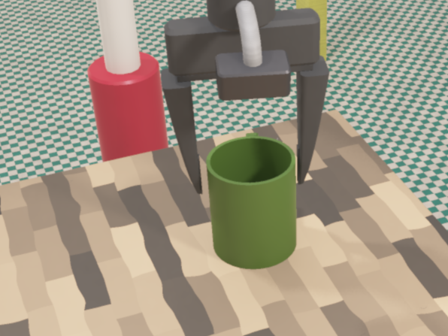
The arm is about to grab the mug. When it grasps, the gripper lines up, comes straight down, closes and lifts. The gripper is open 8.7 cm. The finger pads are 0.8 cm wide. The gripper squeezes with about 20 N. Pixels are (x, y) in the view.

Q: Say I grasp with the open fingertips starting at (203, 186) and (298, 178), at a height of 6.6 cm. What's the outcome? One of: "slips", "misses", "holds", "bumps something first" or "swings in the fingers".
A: holds
